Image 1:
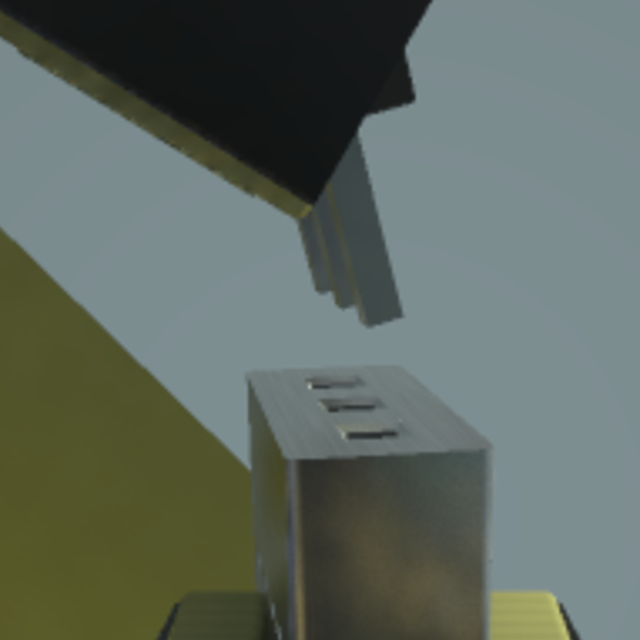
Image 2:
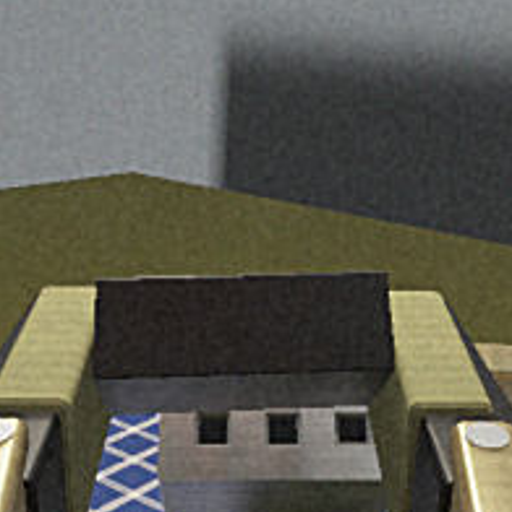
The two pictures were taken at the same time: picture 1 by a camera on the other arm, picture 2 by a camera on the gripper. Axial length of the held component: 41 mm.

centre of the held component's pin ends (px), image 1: (355, 302)
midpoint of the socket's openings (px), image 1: (352, 403)
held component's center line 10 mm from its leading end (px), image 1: (330, 208)
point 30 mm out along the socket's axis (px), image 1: (347, 90)
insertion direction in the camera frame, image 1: [0.01, 0.95, 0.30]
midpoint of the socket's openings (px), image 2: (283, 428)
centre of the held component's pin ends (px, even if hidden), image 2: (235, 395)
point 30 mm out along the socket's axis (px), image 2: (292, 340)
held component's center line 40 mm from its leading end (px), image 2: (244, 324)
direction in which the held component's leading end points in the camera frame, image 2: [-0.06, 0.38, 0.92]
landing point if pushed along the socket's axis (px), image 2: (235, 419)
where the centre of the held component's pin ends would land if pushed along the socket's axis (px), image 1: (356, 387)
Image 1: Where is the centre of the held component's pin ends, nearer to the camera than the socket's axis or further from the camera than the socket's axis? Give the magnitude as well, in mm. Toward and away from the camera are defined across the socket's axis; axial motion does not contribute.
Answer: further, 8.4 mm
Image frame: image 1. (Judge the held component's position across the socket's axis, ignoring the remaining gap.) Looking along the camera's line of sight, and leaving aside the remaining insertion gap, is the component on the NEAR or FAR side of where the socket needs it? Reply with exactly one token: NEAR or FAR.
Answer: FAR
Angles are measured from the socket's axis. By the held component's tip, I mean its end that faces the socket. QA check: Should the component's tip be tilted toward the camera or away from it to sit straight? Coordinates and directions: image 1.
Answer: The tip should be tilted 4° toward the camera.
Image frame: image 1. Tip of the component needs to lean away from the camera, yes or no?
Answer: No
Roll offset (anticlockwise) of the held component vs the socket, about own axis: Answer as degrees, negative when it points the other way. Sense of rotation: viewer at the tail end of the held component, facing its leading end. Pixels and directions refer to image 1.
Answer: 3
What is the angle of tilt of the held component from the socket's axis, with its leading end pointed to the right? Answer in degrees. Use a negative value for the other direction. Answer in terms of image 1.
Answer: 14
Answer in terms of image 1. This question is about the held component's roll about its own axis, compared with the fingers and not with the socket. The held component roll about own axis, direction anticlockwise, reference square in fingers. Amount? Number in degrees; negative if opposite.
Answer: 3
